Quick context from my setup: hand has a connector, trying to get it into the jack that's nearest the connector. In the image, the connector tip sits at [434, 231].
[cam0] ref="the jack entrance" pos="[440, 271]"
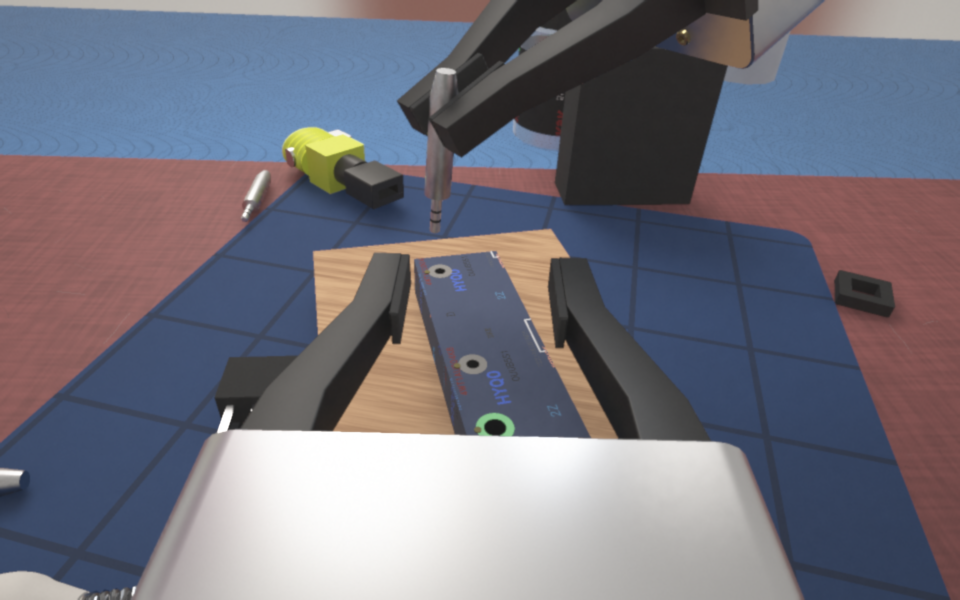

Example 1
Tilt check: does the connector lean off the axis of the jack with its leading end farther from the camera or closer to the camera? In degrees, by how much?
1° farther
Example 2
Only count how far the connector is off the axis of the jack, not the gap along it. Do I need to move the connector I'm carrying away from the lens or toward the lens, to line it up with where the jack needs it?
I need to move it away from the lens.
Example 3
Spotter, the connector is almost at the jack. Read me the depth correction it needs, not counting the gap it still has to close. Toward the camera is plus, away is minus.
-7.4 mm
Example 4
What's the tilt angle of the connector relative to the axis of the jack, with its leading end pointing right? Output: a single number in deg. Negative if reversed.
-4
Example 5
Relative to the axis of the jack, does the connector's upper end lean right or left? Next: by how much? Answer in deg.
4° right
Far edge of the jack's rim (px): [440, 268]
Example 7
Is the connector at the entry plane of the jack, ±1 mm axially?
No
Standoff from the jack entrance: 21.0 mm
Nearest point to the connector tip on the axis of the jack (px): [440, 220]
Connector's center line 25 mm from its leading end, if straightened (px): [434, 161]
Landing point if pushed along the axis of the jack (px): [434, 282]
